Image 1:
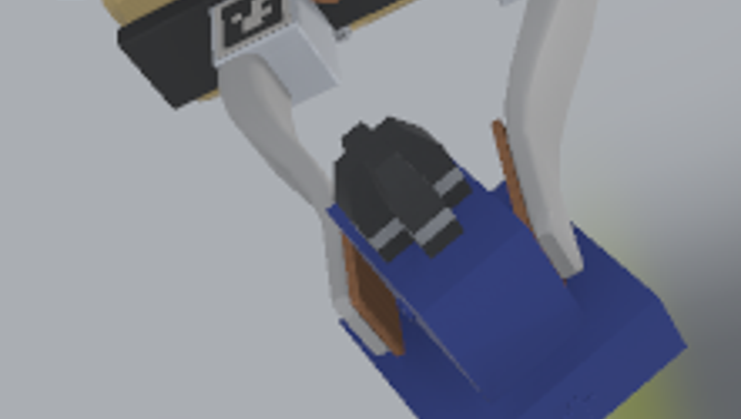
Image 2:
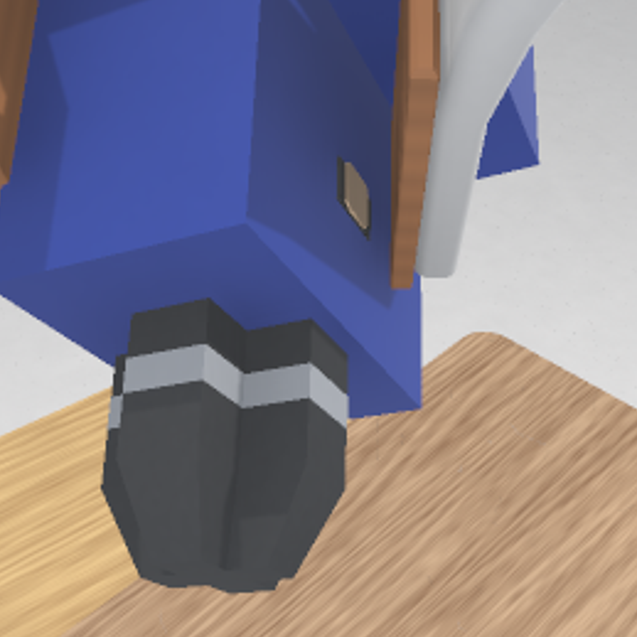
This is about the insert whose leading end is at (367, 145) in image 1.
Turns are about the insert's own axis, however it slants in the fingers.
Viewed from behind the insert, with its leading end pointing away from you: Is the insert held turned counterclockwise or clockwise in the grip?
clockwise

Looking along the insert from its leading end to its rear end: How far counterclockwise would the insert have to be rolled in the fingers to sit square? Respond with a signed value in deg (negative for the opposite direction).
-24
